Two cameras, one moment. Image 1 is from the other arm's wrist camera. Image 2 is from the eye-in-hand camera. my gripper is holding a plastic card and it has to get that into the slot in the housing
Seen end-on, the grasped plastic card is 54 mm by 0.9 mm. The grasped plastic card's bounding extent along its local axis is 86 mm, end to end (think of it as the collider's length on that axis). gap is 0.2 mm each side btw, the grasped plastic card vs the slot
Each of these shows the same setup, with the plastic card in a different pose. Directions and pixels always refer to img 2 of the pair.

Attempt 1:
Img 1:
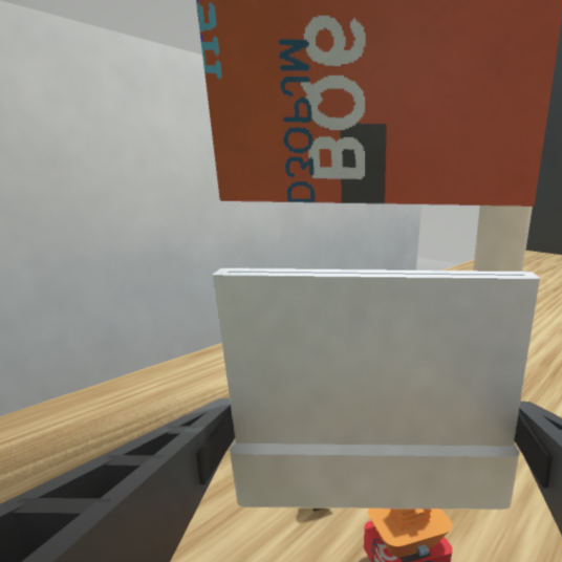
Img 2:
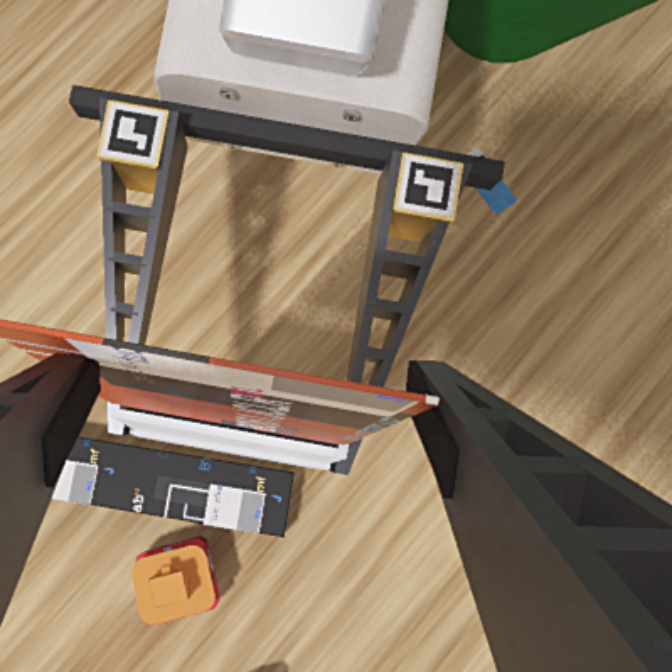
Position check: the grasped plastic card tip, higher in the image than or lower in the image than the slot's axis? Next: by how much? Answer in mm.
0 mm
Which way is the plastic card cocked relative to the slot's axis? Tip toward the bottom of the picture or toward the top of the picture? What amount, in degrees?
0°
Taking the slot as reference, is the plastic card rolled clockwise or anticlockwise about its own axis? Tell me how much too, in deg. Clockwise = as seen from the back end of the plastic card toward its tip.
0°
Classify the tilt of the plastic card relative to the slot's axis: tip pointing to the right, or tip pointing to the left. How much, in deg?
0°
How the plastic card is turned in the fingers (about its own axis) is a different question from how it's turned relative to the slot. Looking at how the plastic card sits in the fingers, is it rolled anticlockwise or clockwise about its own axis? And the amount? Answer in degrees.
8° clockwise
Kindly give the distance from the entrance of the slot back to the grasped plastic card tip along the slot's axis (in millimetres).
12

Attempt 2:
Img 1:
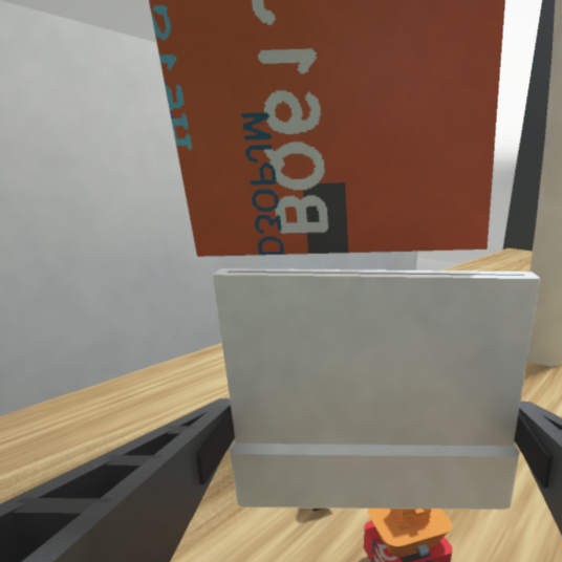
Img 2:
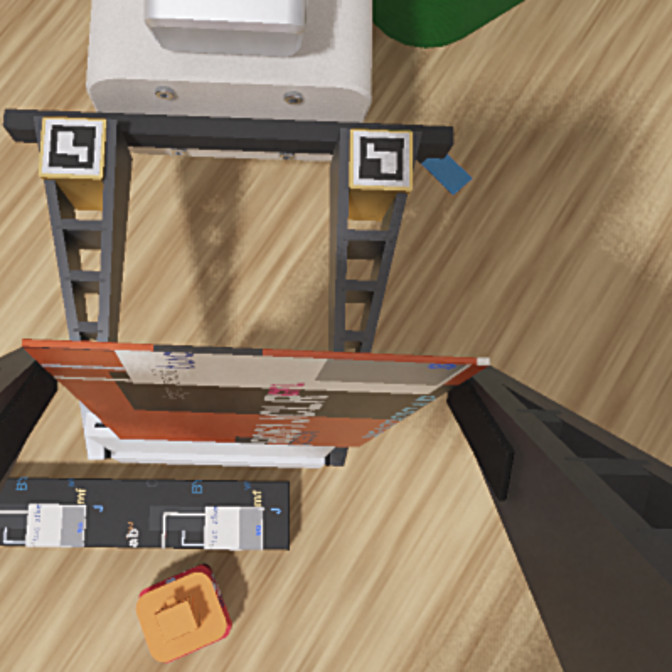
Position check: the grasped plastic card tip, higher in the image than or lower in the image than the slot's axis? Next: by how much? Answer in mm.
3 mm lower
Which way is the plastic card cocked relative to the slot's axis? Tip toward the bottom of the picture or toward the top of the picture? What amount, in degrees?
0°
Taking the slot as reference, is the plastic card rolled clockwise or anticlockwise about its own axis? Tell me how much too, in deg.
0°
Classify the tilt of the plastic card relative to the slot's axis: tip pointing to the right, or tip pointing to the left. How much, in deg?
2° left
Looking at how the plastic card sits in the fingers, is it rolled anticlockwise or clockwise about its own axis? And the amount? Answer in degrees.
0°
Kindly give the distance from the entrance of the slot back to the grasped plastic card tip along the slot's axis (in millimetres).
3

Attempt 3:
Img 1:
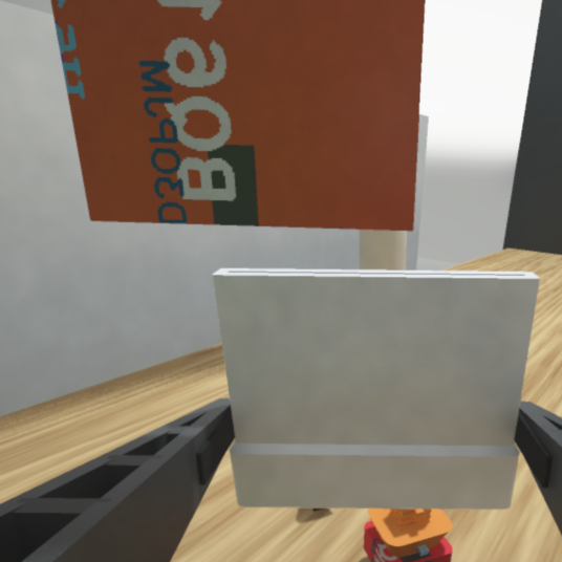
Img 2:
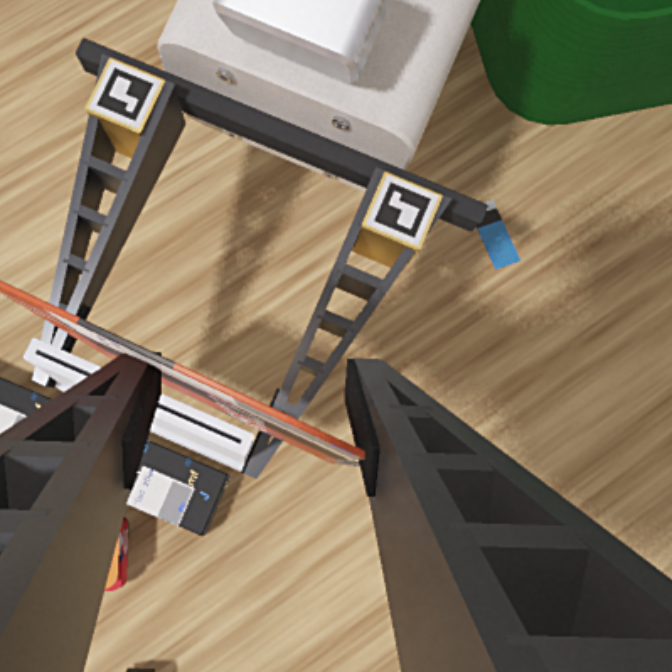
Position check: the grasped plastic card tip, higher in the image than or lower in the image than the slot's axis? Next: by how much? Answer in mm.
5 mm lower
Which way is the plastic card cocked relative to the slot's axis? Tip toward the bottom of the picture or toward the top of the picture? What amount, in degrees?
4° up
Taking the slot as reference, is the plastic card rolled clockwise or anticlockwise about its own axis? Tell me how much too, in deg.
2° clockwise
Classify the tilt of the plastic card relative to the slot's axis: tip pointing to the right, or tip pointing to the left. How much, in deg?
3° right
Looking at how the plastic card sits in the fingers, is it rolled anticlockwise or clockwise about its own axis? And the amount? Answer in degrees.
23° clockwise
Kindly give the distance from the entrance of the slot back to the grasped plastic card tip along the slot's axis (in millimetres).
9

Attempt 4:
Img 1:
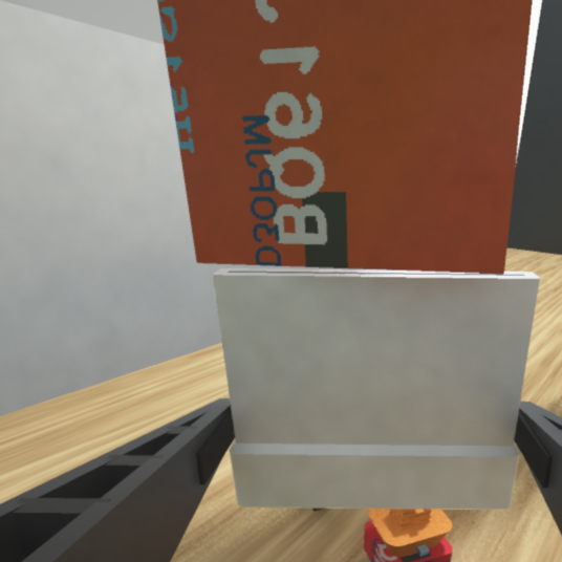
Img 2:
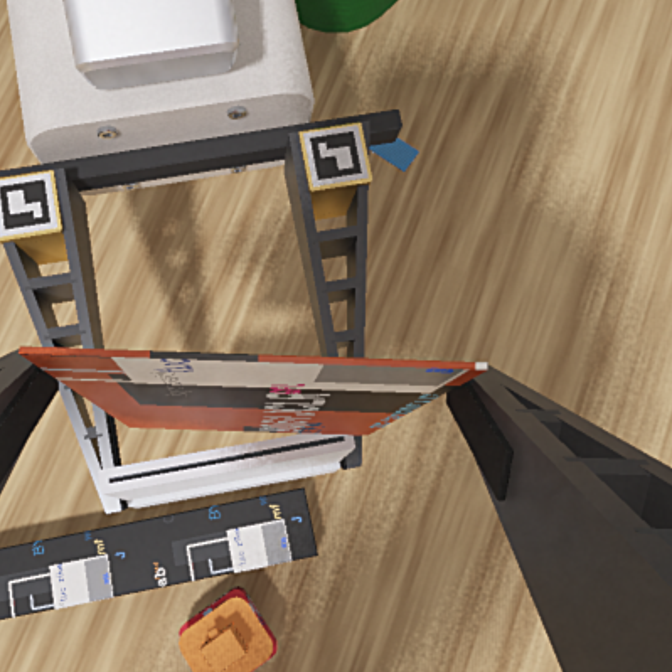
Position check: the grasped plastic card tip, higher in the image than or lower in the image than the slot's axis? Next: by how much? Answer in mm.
6 mm higher
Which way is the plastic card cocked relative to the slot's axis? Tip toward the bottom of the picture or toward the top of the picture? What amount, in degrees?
2° up
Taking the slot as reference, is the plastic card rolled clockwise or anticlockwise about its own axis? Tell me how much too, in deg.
12° clockwise
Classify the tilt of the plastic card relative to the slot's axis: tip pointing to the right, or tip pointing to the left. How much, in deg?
1° left
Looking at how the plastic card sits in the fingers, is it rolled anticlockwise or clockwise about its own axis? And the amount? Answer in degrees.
0°
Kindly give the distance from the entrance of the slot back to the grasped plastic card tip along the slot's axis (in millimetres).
2
